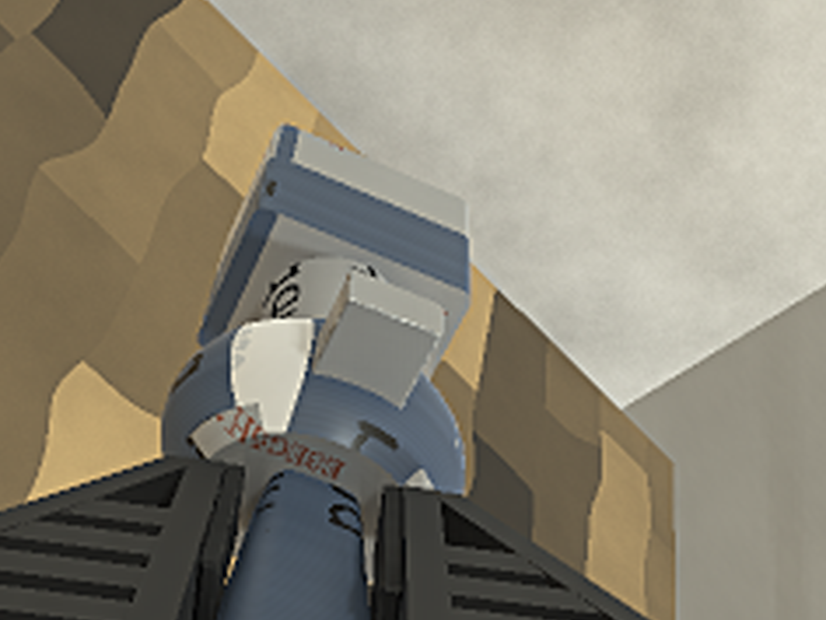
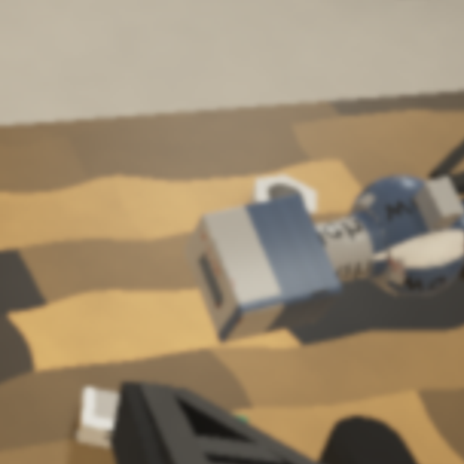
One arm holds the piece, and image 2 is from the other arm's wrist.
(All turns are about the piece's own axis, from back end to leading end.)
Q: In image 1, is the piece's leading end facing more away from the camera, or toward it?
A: away

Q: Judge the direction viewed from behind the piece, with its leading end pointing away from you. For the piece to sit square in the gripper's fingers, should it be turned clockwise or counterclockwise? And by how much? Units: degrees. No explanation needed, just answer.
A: 16.5 deg counterclockwise
